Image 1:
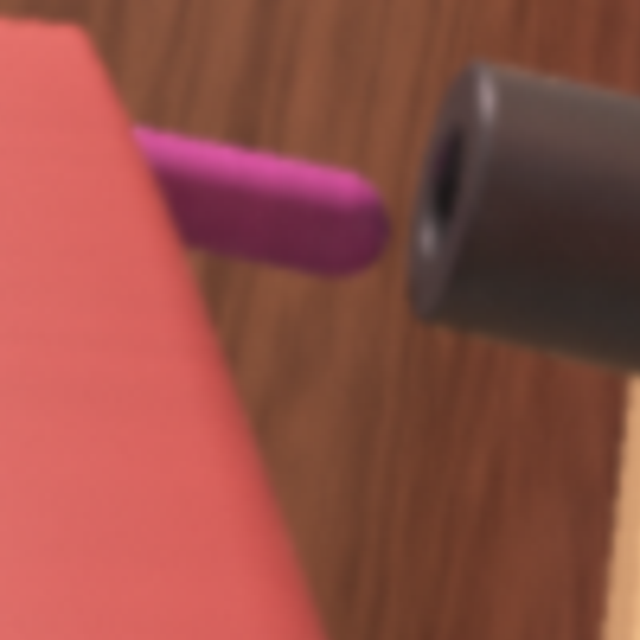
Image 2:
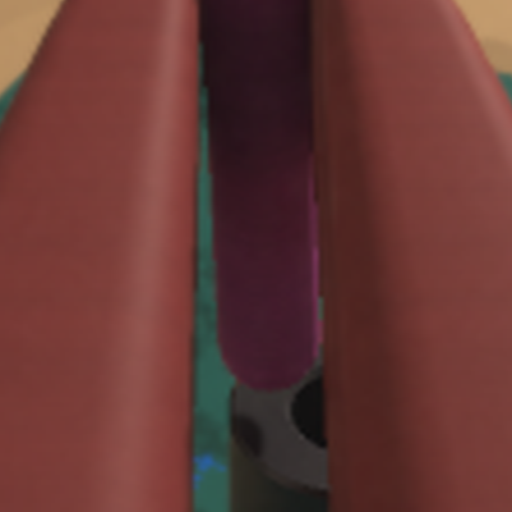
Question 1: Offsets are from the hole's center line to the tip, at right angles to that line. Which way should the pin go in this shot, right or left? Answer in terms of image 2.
It should go right.
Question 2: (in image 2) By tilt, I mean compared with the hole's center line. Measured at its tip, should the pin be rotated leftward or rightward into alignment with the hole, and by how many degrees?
Leftward, 2°
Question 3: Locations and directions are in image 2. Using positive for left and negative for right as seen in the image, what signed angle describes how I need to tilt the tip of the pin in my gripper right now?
2°
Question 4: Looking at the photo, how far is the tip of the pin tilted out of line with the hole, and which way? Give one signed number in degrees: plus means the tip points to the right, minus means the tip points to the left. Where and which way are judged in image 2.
2°
